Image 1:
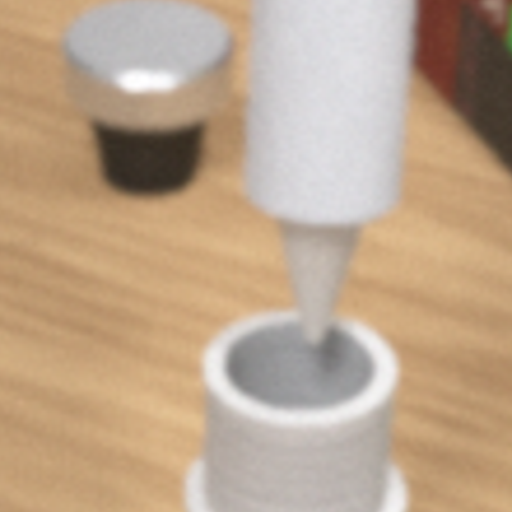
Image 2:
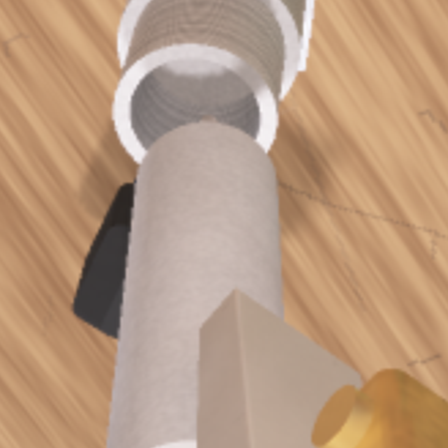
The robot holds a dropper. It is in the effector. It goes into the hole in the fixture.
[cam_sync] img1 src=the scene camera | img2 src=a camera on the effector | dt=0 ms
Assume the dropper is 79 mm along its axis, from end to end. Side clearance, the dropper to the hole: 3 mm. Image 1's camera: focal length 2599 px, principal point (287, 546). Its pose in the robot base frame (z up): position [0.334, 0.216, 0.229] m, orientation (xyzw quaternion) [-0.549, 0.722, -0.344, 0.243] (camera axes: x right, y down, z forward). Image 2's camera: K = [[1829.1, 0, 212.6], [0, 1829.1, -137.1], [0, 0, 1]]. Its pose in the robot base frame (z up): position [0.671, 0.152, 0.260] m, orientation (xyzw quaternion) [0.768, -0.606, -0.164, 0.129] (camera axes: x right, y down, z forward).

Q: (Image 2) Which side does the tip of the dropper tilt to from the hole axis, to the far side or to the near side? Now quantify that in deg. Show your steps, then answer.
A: If it were straight, the dropper would be seen about 32° from end-on
It's seen about 25° from end-on
Its rear end leans 32 - 25 = 7° to the near side, so its tip points to the far side
Answer: far side, 7°
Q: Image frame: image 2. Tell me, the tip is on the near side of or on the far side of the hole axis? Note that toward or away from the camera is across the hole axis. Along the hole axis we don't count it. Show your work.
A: Image 2: tip at (208, 122), hole at (194, 116)
Image 1: tip at (313, 338), hole at (300, 365)
Let g be the gap along the axis, d the offset away from image 2's camera, and s the offset to the right in image 2
s ≈ 1.8 mm
In image 2 it looks 0.4 mm out along the axis: 0.53 g + 0.85 d - 0.01 s = 0.4
In image 1 it looks 3.0 mm out along the axis: 0.81 g - 0.55 d + 0.21 s = 3.0
Solving: g = 2.5 mm, d = -1.1 mm
Answer: near side
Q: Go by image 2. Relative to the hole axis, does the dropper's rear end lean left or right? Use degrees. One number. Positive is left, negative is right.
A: -4
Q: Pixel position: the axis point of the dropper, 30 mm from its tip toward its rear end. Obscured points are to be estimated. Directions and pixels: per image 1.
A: (328, 75)
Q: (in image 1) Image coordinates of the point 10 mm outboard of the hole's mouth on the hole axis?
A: (302, 289)
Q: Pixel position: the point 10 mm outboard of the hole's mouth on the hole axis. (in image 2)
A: (186, 159)
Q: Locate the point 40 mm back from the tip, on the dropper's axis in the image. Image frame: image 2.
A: (203, 287)
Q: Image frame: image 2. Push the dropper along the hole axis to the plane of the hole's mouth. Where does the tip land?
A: (210, 112)
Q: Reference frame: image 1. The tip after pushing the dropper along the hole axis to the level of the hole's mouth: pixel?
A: (312, 357)
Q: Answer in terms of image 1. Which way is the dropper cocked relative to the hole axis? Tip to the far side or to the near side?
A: near side
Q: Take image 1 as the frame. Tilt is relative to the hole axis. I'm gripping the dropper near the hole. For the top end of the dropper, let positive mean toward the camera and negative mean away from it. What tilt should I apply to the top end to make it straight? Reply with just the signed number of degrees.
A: 8
